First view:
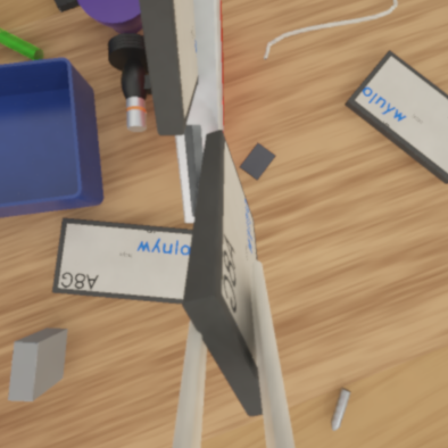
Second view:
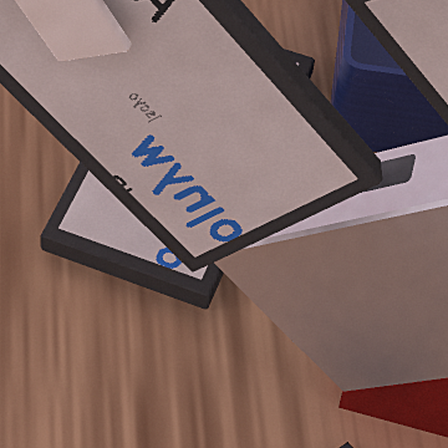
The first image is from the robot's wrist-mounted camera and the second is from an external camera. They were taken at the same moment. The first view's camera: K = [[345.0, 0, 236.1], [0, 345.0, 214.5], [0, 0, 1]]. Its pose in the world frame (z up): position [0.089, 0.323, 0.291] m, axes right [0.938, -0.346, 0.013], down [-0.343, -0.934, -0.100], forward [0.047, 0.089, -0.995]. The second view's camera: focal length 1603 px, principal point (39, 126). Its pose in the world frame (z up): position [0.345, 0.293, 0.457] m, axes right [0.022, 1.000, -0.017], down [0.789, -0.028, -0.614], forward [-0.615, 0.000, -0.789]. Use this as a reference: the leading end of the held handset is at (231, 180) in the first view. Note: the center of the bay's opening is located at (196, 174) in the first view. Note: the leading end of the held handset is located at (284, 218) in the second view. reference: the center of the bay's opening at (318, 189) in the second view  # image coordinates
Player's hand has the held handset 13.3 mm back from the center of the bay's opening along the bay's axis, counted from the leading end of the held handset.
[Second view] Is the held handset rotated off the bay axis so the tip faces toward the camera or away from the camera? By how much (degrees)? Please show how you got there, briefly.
If it were straight, the held handset would be seen about 54° from end-on
It's seen about 54° from end-on
Its rear end leans 54 - 54 = 0°
=> 0°
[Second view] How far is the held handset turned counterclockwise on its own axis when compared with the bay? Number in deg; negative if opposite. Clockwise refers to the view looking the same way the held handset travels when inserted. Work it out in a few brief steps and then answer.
Across its tip, its midline runs from (193, 261) to (380, 171)
Matched to the bay, that would run from (197, 237) to (378, 196)
So it's rolled about 17° counterclockwise
=> +17
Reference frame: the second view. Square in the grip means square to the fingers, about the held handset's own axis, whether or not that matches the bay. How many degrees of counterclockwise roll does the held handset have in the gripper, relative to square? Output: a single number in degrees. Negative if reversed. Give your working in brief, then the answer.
Across its tip, its midline runs from (193, 261) to (380, 171)
Square in the fingers, that would run from (197, 237) to (378, 196)
So it's rolled about 17° counterclockwise
=> +17
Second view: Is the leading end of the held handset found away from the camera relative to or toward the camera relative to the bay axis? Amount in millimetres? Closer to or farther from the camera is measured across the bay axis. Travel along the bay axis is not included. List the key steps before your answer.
The second view: tip at (284, 218), bay at (318, 189)
The first view: tip at (231, 180), bay at (196, 174)
Let g be the gap along the axis, d the offset away from the second view's camera, and s the offset to the right in the second view
s ≈ -12.3 mm
In the second view it looks 0.4 mm out along the axis: 0.81 g + 0.59 d + 0.01 s = 0.4
In the first view it looks 19.8 mm across the axis (right is positive): -0.57 d - 0.82 s = 19.8
Solving: g = 13.1 mm, d = -17.0 mm
=> Toward, 17.0 mm
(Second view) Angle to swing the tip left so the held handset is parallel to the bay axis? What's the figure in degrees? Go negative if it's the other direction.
0
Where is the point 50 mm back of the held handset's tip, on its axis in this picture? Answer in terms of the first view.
(232, 237)
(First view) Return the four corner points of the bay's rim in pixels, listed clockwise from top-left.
(182, 124), (201, 124), (207, 217), (191, 217)
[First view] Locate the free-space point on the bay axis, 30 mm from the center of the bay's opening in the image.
(191, 202)
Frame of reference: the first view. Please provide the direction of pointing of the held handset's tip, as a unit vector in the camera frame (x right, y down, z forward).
[-0.02, -0.57, 0.82]
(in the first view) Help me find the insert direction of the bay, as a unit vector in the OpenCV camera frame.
[-0.02, -0.57, 0.82]
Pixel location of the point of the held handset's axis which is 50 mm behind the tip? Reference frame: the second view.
(174, 101)
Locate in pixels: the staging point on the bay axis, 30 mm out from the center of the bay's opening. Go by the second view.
(258, 123)
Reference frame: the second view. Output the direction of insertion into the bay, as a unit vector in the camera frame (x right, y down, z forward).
[0.63, 0.62, 0.47]
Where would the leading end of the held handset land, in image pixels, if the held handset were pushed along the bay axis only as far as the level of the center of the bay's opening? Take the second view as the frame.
(311, 247)
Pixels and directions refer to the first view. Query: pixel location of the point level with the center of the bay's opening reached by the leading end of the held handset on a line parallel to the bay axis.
(231, 169)
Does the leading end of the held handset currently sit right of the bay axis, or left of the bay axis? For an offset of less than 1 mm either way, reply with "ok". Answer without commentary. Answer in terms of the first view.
Right
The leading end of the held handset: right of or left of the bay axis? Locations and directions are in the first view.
Right
